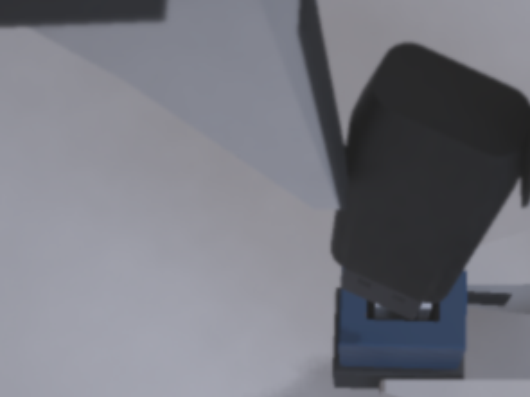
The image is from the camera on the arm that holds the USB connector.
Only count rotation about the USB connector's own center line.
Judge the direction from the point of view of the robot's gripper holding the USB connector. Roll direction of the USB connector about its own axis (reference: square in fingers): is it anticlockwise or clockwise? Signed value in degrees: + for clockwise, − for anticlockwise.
21
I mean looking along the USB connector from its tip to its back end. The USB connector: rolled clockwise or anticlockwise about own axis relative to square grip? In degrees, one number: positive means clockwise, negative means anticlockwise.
-21
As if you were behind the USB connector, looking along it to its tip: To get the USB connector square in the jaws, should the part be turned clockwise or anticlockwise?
anticlockwise
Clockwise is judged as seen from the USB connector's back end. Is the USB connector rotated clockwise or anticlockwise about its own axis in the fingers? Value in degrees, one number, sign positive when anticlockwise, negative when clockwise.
-21
